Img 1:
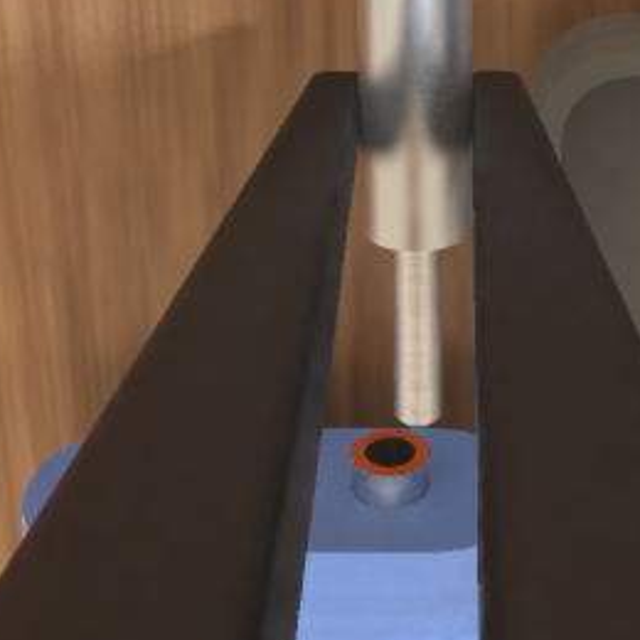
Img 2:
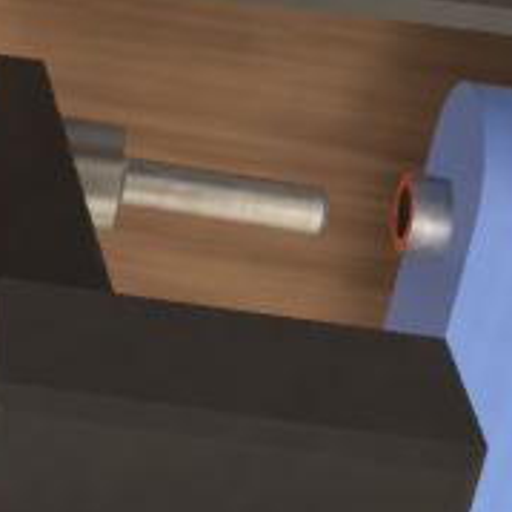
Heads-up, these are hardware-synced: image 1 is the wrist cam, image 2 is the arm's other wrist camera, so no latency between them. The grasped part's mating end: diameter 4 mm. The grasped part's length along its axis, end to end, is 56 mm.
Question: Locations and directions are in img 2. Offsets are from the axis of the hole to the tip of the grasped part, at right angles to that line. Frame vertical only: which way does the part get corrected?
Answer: Toward the top
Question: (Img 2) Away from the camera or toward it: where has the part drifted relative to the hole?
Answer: Toward it
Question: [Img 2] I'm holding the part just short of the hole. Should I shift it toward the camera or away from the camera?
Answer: I should shift it away from the camera.
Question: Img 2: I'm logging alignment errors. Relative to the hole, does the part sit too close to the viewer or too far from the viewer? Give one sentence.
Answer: It sits too close to the viewer.
